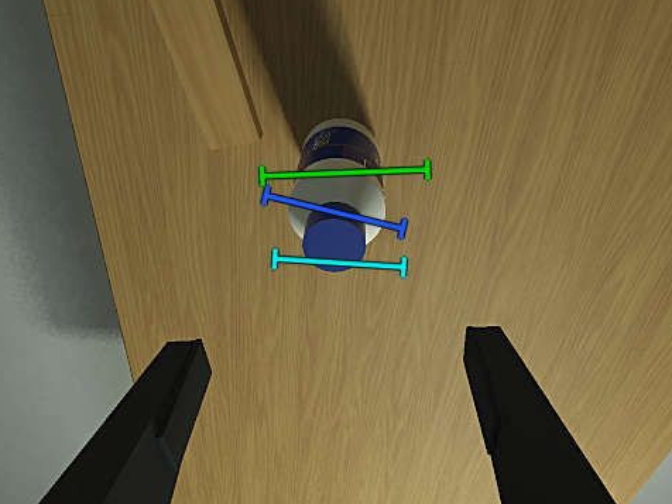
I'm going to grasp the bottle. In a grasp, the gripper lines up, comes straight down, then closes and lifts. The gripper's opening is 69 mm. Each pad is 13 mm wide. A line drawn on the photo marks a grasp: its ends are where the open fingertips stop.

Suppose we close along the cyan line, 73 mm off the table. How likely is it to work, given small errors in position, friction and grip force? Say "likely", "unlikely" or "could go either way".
unlikely
